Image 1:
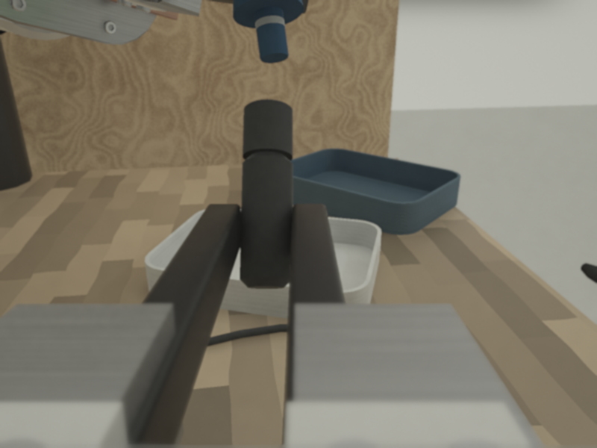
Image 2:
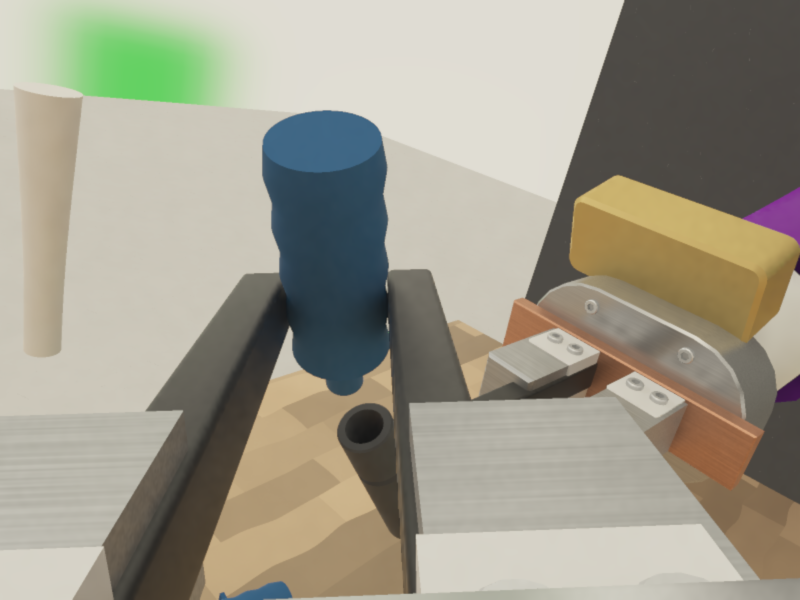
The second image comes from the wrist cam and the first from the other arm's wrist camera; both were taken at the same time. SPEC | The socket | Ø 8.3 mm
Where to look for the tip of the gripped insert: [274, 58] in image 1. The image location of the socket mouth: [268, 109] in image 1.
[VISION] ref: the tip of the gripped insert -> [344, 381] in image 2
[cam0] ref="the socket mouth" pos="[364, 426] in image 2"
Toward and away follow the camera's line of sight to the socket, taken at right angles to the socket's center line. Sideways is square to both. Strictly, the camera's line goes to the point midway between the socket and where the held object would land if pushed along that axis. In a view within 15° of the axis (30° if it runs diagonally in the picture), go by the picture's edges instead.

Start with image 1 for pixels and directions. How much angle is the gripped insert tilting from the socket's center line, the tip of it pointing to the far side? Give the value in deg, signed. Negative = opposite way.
10.7
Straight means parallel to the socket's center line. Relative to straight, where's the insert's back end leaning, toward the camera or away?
It's leaning toward the camera.
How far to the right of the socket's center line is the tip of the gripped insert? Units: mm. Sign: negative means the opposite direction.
1
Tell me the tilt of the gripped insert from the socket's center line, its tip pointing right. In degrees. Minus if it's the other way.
8.4
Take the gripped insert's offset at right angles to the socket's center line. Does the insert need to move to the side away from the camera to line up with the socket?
Yes
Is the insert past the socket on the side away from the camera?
No
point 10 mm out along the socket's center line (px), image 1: [268, 72]
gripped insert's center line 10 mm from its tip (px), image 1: [269, 18]
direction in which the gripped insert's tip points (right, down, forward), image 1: [0.14, 0.99, -0.01]
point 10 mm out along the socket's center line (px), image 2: [350, 398]
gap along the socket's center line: 13 mm
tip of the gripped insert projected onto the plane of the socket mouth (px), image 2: [363, 419]
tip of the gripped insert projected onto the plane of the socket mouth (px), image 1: [274, 107]
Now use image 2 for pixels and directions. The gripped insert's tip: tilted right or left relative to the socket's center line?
left
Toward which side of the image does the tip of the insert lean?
Left
